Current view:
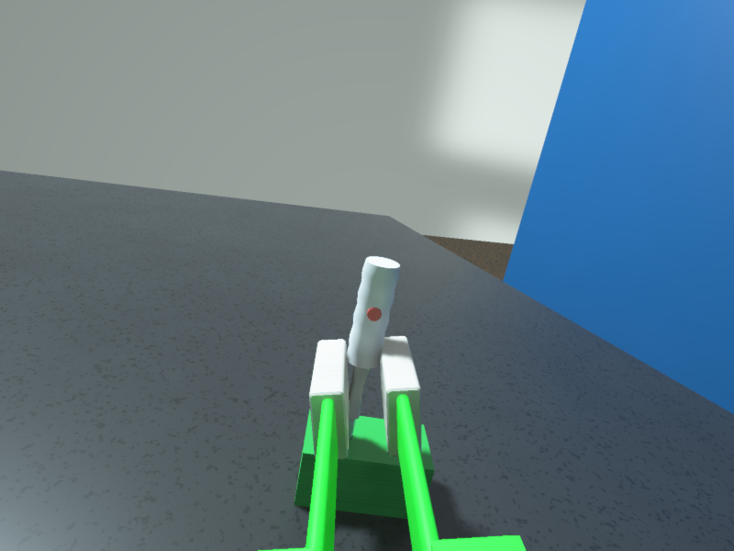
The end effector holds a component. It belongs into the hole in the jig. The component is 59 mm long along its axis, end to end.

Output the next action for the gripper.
It's lined up and straight, so push it straight in.
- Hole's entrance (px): (346, 435)
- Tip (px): (346, 435)
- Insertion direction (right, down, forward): [-0.18, 0.94, 0.30]
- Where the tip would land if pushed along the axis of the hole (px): (346, 436)
